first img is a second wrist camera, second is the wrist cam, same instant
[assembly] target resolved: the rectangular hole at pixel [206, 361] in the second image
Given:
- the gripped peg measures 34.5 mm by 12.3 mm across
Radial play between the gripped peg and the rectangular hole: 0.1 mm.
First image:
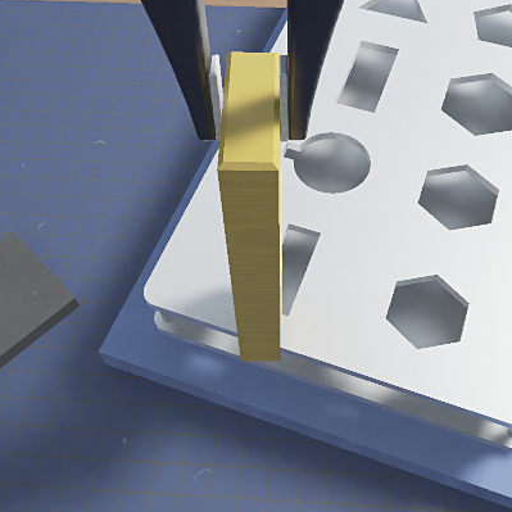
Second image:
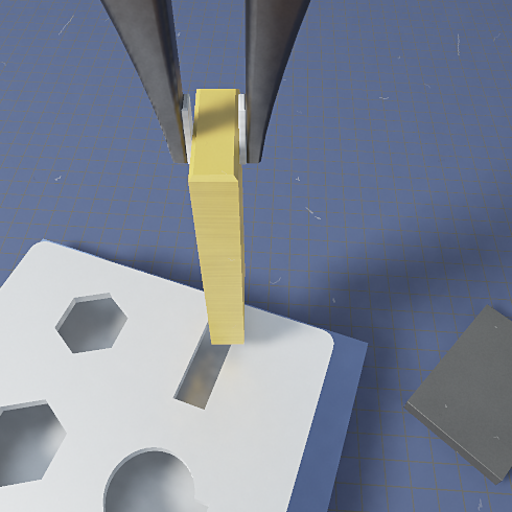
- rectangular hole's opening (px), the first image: (288, 267)
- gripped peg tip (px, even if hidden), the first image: (262, 312)
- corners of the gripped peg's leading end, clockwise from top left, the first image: (249, 269), (278, 269), (277, 359), (245, 359)
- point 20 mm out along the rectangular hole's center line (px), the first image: (287, 237)
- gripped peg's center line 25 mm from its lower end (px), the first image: (260, 272)
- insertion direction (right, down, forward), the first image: [0.01, 0.57, 0.82]
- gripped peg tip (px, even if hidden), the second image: (229, 304)
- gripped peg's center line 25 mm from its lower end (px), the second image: (226, 271)
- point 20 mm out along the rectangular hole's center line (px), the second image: (204, 337)
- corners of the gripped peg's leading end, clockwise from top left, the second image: (218, 270), (241, 270), (241, 342), (215, 342)
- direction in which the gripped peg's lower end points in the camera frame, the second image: [0.00, 0.61, 0.79]
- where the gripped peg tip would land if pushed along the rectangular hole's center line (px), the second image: (229, 314)
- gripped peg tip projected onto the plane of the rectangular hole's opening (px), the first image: (263, 322)

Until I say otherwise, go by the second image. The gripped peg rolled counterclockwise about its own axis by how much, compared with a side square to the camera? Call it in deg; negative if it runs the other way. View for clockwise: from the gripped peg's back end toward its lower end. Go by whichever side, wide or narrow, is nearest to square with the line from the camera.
-5

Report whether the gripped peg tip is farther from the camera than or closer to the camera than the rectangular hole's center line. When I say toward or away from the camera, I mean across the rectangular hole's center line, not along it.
farther

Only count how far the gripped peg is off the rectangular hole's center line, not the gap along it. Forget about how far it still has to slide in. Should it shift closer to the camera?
Yes

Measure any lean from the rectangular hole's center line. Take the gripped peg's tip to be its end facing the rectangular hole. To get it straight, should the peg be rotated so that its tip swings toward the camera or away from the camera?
Toward the camera

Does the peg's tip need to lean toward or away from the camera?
It needs to lean toward the camera.

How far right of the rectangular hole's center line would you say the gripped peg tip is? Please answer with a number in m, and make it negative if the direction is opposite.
0.0099

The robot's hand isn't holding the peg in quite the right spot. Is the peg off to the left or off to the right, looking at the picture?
It's off to the right.

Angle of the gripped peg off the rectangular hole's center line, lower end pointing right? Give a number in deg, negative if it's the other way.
2

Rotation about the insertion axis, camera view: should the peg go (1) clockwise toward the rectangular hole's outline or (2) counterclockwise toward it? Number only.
1

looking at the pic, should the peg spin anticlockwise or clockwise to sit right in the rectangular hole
clockwise

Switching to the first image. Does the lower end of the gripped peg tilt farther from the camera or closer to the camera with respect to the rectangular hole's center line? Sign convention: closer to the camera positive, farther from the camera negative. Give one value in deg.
2

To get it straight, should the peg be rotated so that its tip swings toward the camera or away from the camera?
Away from the camera

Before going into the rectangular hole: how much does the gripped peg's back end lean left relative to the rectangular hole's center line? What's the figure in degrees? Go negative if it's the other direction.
-1

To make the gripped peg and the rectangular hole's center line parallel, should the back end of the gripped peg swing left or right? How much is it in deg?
1° left
